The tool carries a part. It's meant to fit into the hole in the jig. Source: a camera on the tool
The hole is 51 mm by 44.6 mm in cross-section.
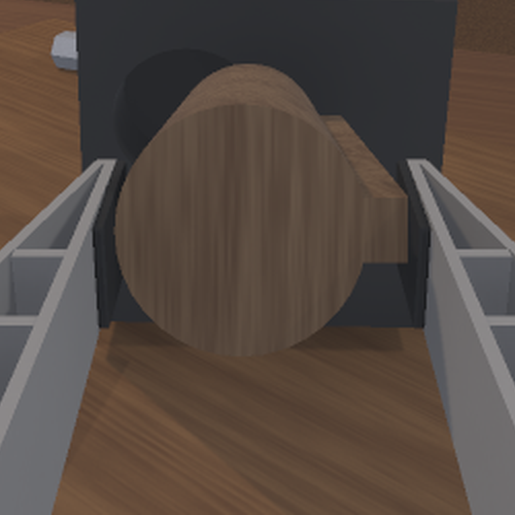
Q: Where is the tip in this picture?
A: (247, 134)

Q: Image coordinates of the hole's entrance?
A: (187, 120)

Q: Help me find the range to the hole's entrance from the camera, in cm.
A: 25.4 cm

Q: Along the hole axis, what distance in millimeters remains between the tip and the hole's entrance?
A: 12 mm

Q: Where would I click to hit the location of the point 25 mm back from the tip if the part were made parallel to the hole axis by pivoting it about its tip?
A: (246, 175)

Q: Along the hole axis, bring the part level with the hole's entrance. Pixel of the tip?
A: (248, 116)

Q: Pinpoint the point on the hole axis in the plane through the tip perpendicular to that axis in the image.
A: (184, 138)

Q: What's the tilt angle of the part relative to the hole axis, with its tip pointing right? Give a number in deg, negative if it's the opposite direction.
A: 2

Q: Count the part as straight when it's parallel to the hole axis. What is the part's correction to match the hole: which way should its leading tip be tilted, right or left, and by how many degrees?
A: Left, 2 degrees

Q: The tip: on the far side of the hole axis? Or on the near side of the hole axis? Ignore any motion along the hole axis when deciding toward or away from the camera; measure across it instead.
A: near side

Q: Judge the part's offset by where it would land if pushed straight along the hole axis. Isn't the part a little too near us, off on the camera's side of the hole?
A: Yes

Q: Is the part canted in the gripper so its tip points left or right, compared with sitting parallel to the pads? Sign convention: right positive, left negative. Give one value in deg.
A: 0

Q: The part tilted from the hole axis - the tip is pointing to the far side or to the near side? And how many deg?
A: far side, 16°

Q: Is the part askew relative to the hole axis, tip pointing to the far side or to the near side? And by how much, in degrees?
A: far side, 16°

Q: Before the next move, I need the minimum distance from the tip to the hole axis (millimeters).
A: 18 mm
